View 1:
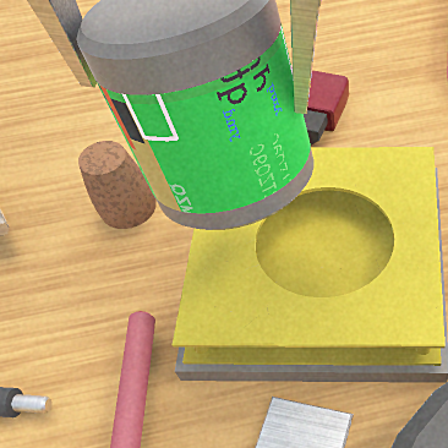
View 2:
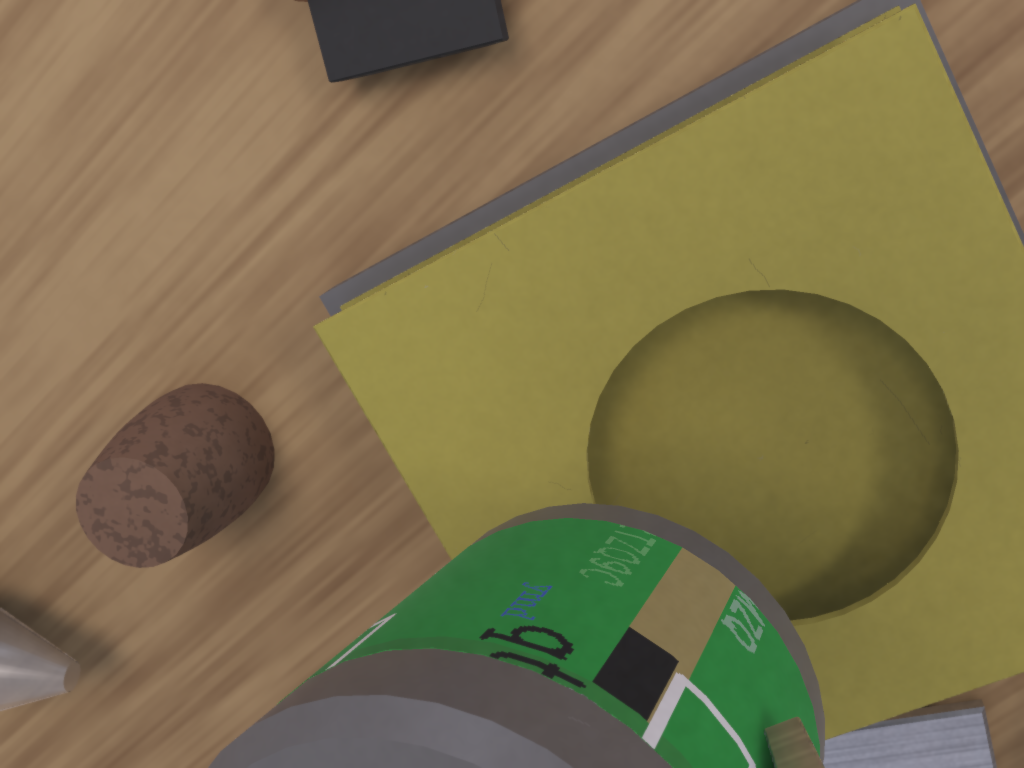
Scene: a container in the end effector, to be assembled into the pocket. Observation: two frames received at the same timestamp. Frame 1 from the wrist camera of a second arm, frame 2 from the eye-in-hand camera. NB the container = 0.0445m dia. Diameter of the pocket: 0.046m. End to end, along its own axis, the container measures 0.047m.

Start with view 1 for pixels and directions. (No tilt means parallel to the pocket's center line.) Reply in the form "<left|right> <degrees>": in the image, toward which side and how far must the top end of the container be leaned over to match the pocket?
right 5.1

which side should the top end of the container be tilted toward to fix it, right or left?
right

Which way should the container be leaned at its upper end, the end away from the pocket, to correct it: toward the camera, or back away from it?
Toward the camera

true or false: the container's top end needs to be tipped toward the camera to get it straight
true

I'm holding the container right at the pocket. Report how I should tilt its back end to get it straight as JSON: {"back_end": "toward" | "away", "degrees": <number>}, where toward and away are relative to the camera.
{"back_end": "toward", "degrees": 11.9}

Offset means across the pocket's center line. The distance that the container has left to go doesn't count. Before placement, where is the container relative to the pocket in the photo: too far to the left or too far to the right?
It's too far to the left.

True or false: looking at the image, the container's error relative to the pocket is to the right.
False

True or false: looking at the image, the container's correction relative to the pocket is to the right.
True
